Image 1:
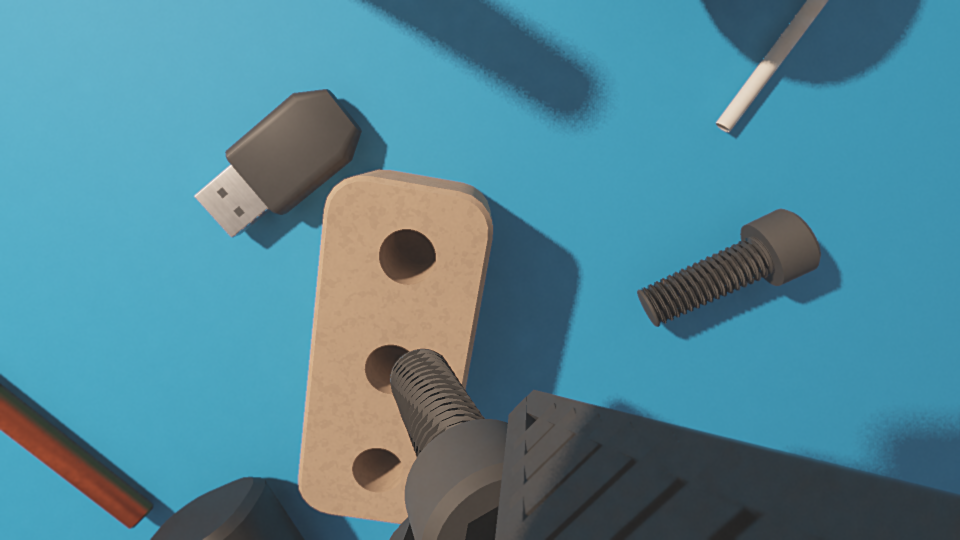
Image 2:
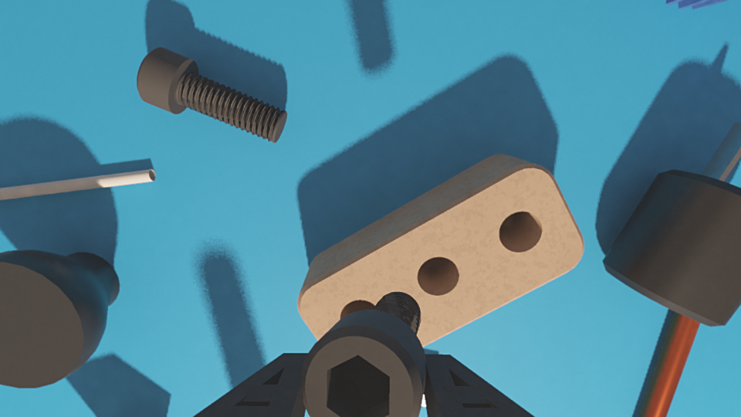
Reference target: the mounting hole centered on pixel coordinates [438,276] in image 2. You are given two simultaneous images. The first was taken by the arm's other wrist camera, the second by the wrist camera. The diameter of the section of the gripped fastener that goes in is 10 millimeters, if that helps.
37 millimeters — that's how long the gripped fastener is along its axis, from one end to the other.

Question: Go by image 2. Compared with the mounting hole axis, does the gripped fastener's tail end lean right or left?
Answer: left
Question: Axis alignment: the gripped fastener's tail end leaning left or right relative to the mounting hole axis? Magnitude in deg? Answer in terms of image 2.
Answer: left, 8°
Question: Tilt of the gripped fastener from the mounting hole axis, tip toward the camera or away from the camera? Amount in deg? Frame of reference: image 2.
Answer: away, 17°
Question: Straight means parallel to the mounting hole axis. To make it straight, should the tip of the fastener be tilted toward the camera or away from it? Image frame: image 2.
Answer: The tip should be tilted 17° toward the camera.
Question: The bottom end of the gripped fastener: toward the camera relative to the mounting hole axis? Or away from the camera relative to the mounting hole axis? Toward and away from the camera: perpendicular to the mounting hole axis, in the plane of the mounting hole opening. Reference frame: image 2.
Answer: toward
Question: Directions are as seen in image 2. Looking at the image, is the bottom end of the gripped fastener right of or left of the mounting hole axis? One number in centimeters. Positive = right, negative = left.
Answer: -1.14
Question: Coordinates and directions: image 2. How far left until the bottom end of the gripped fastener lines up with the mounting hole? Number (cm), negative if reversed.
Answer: -1.14
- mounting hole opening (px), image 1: (391, 369)
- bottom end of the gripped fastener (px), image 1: (419, 375)
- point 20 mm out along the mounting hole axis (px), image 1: (371, 421)
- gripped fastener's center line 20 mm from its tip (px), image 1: (453, 443)
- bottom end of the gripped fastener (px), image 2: (398, 313)
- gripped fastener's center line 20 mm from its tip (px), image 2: (382, 345)
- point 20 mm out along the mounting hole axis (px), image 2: (454, 314)
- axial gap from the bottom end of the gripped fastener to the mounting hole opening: 2.06 cm
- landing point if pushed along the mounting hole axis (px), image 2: (392, 274)
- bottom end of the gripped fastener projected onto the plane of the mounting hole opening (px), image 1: (431, 329)
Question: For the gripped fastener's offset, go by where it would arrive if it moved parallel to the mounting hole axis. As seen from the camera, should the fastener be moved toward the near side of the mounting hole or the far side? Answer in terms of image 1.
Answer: far
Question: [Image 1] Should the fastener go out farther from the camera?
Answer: Yes
